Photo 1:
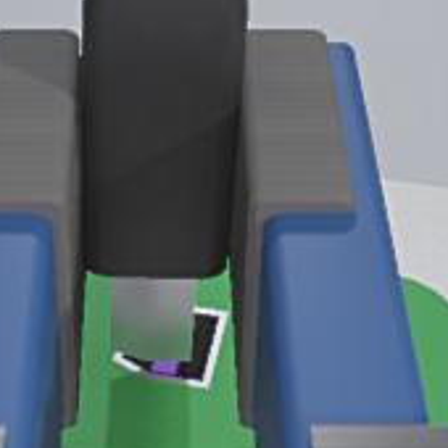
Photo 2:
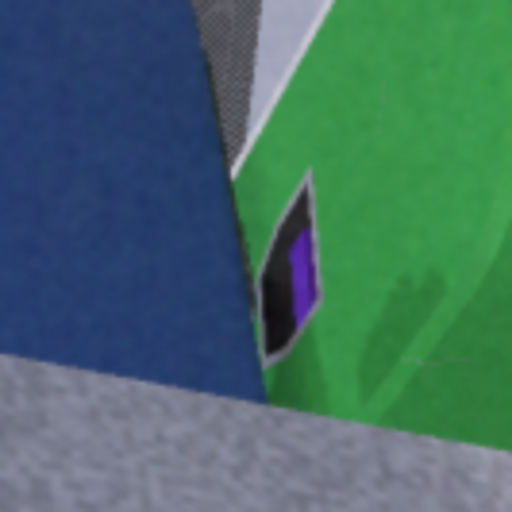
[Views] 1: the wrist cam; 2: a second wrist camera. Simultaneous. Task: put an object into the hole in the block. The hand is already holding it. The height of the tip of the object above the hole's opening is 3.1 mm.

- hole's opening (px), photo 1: (170, 341)
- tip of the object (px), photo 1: (150, 330)
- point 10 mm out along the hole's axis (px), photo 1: (170, 263)
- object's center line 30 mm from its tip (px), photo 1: (161, 59)
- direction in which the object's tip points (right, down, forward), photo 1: [-0.03, 0.82, 0.58]
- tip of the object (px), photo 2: (230, 310)
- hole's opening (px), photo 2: (287, 278)
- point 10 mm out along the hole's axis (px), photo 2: (125, 246)
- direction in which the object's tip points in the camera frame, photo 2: [0.96, 0.24, 0.15]
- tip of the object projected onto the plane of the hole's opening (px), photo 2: (280, 320)
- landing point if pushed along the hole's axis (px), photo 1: (150, 354)
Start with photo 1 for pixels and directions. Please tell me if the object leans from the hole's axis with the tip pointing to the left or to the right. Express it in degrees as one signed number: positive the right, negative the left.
-2
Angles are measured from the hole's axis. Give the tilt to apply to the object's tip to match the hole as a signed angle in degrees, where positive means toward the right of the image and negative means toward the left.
+2°
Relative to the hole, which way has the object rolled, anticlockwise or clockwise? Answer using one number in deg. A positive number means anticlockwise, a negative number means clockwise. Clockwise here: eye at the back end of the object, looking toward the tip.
13
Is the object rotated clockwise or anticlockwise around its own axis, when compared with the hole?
anticlockwise
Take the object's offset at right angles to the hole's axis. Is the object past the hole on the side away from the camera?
No
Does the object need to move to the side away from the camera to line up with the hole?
Yes
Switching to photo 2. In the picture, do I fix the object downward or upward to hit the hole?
Fix it upward in the picture.
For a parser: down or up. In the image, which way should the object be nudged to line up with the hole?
up
